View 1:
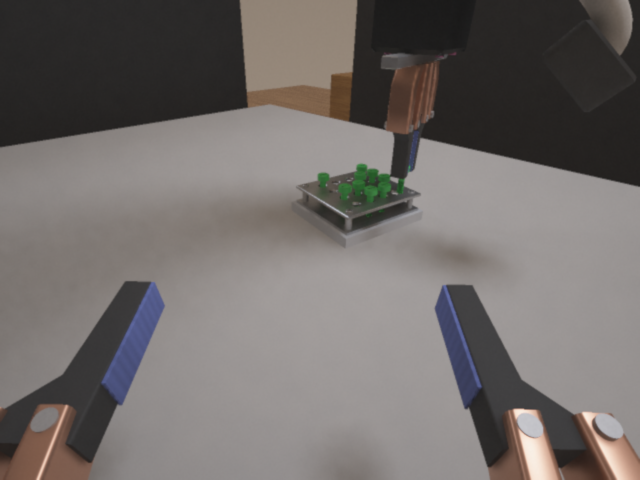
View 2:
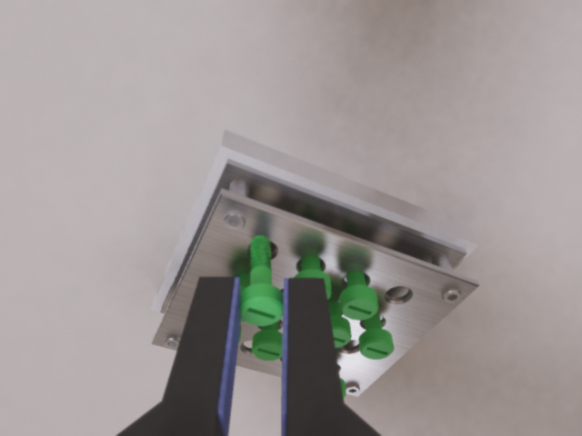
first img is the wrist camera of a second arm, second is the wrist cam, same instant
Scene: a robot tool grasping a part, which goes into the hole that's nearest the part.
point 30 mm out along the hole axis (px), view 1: (401, 154)
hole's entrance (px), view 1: (395, 192)
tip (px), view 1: (399, 192)
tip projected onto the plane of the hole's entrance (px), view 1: (399, 192)
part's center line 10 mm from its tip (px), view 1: (401, 180)
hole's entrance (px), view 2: (262, 250)
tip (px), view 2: (260, 242)

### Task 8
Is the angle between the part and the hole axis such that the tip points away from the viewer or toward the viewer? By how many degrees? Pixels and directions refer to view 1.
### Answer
away, 4 degrees
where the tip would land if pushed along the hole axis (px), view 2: (260, 241)
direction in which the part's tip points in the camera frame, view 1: [0.00, 0.82, 0.57]
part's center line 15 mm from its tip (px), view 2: (261, 288)
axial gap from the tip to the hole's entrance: 0 mm
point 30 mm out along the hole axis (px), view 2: (255, 354)

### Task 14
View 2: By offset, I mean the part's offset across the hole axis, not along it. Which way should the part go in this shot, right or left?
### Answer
It should go right.

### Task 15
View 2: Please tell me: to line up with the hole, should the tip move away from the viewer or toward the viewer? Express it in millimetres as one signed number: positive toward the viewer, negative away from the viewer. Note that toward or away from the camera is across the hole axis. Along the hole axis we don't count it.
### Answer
-3

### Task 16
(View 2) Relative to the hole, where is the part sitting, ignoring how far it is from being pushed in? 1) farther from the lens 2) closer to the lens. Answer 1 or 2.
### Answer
2
